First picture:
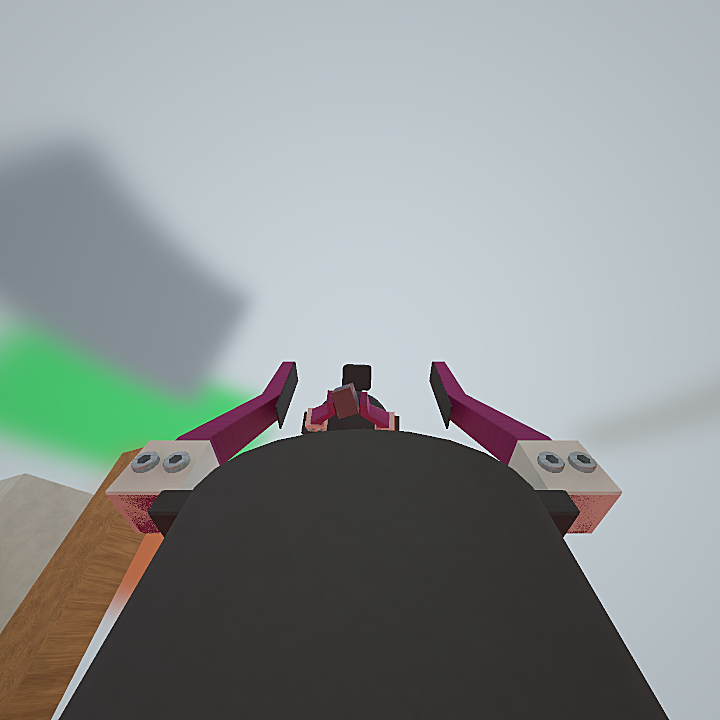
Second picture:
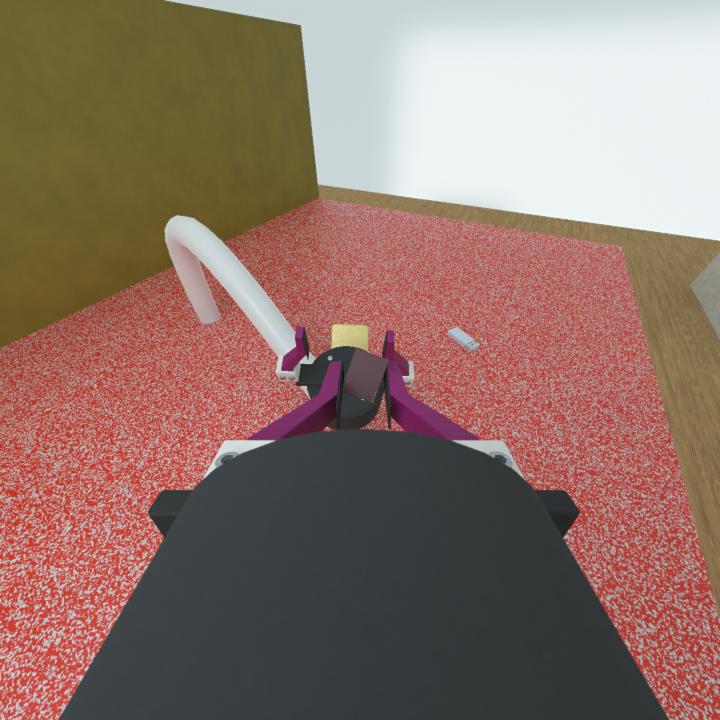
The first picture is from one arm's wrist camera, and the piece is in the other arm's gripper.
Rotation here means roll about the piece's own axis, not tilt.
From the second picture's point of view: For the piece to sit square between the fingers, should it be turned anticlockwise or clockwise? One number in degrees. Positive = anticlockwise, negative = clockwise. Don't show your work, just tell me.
20
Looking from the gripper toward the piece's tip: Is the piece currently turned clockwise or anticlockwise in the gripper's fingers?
Clockwise
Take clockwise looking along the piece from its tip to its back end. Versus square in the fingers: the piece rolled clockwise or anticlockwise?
Anticlockwise
